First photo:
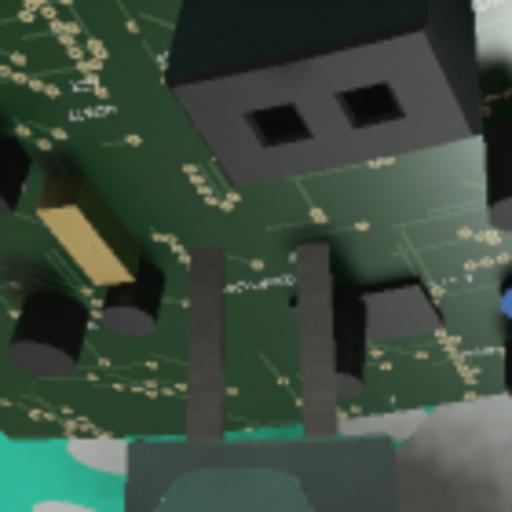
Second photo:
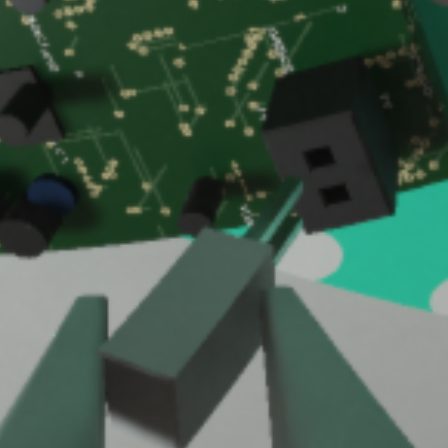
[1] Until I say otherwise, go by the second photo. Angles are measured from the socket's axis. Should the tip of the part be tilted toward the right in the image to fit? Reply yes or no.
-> no

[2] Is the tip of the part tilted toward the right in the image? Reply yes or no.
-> yes

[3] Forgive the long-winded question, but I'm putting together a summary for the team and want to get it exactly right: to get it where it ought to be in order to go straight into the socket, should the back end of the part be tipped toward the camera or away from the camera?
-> Toward

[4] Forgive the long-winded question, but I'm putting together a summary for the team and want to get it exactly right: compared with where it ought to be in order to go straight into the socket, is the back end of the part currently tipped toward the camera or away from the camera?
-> Away

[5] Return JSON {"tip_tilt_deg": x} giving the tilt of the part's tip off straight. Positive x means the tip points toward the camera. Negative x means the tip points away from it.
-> {"tip_tilt_deg": 8}

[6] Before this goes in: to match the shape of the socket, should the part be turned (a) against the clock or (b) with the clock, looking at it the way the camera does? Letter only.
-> a

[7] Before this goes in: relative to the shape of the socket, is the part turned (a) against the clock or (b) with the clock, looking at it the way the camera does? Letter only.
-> b

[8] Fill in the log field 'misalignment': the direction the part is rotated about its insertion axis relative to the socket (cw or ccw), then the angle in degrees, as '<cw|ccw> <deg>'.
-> cw 19

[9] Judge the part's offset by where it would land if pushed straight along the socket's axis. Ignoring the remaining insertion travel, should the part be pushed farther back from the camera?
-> Yes.

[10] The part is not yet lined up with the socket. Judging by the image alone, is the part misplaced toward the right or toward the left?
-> Toward the left

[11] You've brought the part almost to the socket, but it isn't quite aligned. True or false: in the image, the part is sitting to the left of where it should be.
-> True

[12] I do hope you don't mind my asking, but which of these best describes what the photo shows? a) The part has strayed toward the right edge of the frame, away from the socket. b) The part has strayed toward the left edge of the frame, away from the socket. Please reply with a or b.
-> b
